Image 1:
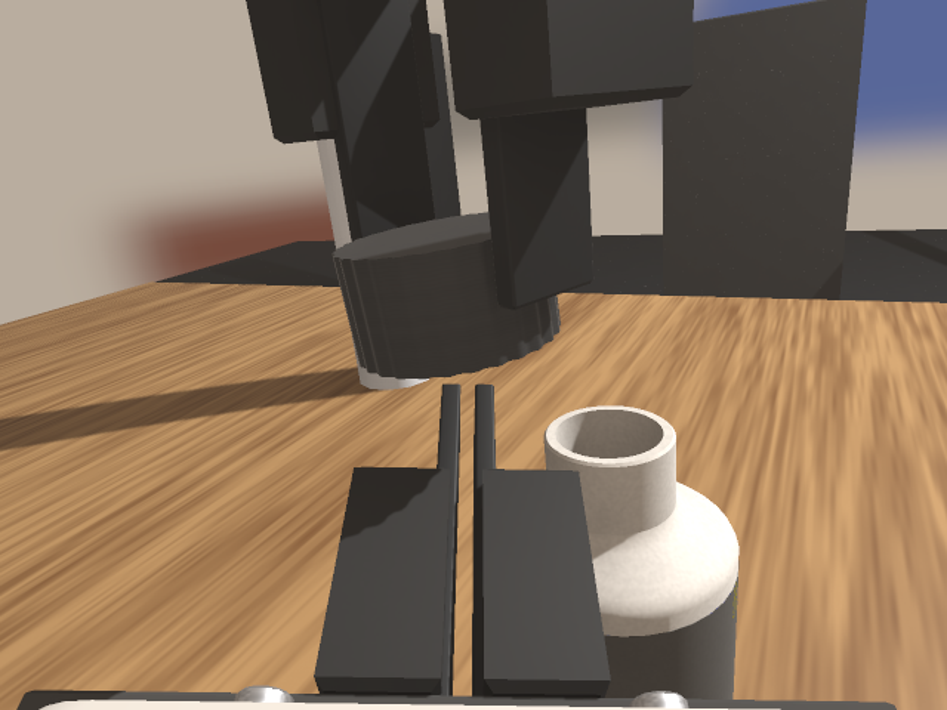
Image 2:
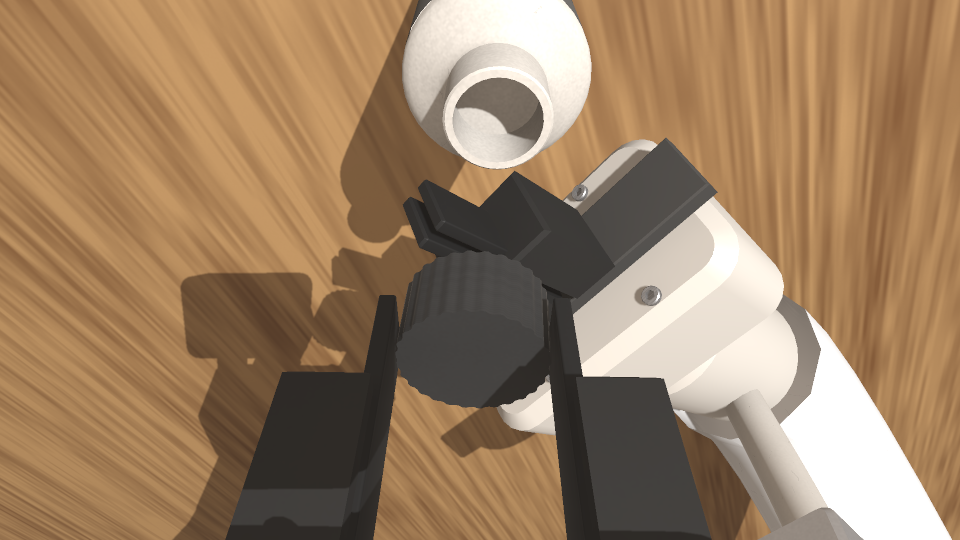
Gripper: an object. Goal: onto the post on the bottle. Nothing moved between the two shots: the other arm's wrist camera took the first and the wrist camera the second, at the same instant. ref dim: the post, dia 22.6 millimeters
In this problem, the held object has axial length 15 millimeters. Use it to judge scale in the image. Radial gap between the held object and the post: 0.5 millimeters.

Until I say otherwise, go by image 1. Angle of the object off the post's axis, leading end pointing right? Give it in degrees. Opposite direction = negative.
4
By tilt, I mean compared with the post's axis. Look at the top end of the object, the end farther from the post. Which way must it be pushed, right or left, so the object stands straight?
Right
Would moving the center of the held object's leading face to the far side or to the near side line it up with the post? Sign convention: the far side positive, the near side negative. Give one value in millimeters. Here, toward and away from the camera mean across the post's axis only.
17
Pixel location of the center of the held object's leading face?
(459, 338)
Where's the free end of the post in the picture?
(608, 432)
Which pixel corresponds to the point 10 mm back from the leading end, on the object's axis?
(446, 269)
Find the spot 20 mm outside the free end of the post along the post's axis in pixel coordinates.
(604, 323)
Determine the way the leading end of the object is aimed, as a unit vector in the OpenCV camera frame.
[0.17, 0.93, 0.33]
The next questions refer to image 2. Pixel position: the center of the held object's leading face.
(476, 304)
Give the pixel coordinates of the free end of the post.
(498, 122)
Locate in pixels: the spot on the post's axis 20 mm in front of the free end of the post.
(500, 173)
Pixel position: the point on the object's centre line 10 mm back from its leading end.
(474, 342)
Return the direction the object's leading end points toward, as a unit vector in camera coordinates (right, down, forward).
[0.05, -0.68, 0.73]
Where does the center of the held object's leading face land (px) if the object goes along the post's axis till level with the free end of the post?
(478, 230)
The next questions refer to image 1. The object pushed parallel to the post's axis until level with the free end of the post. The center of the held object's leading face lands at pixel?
(477, 491)
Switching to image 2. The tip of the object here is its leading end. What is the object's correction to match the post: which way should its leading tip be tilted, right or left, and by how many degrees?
Left, 2 degrees
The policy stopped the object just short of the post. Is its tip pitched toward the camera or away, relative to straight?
Its tip is pitched toward the camera.
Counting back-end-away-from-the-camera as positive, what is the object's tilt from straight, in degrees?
3 degrees
